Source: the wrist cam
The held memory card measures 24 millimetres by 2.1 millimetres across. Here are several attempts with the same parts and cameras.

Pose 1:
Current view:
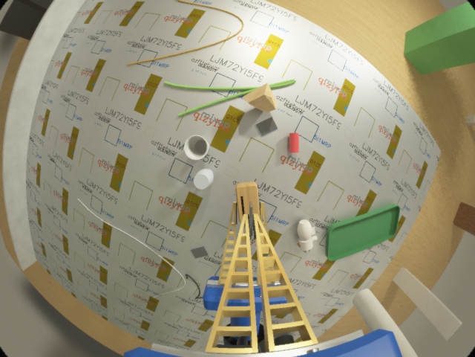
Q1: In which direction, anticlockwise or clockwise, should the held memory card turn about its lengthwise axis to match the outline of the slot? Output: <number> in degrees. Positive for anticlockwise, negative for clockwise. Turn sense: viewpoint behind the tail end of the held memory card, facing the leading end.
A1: 6
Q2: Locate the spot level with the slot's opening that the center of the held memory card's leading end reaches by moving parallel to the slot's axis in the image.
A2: (249, 206)
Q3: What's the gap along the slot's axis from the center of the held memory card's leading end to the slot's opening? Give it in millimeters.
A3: Can't tell exactly from this far: probably 6 to 27 mm. A closer look would settle it.

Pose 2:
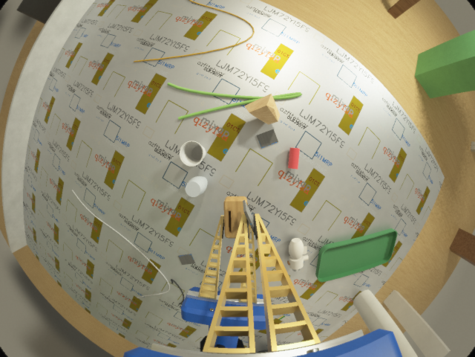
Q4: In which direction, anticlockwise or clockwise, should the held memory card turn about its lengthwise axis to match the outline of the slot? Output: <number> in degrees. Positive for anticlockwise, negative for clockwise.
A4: -24
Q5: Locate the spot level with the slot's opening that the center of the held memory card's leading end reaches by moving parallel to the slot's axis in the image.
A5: (248, 208)
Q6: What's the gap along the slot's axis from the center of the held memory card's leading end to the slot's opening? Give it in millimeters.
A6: Can't tell exactly from this far: probably 0 to 13 mm. A closer look would settle it.
